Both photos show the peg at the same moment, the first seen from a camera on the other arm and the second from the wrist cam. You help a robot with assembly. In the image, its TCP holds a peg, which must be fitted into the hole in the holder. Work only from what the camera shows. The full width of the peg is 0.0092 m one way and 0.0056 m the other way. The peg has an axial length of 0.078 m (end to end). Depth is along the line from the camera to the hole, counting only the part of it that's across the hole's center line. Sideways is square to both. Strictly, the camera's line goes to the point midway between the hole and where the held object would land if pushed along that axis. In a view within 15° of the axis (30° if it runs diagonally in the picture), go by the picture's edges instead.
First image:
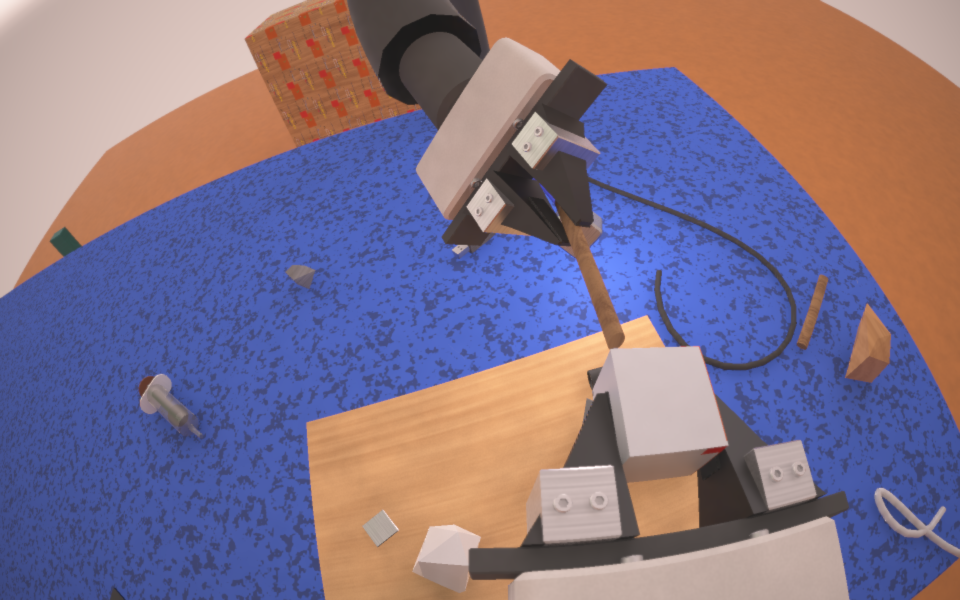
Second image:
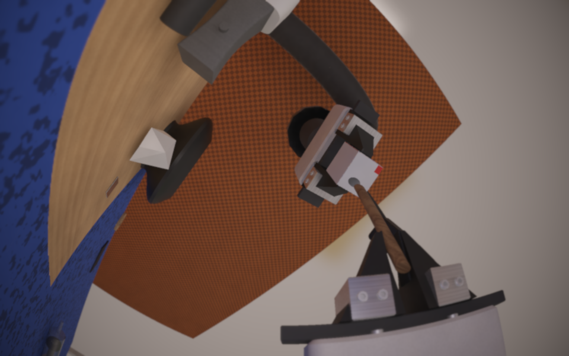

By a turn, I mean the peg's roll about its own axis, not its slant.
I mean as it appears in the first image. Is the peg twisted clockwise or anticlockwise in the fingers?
anticlockwise

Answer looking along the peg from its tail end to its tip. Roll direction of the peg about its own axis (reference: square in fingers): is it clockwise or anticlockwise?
clockwise
